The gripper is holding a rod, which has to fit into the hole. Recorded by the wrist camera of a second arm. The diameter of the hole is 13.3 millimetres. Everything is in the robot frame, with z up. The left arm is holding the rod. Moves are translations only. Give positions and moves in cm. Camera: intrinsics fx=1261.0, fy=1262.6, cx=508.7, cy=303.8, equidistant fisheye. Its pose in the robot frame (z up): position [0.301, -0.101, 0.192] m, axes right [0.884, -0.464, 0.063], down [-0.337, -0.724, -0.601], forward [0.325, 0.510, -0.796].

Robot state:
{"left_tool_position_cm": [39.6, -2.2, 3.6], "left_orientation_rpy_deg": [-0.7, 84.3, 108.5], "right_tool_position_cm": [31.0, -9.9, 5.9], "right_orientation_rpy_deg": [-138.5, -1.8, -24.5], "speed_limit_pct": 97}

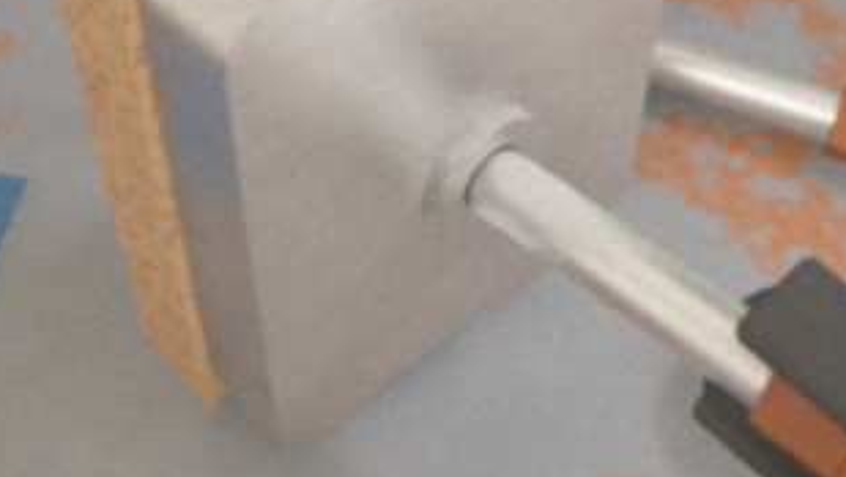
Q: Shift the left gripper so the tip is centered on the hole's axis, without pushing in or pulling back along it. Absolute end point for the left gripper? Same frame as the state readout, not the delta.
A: [39.6, -2.2, 3.6]
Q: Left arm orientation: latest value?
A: [-0.7, 84.3, 108.5]
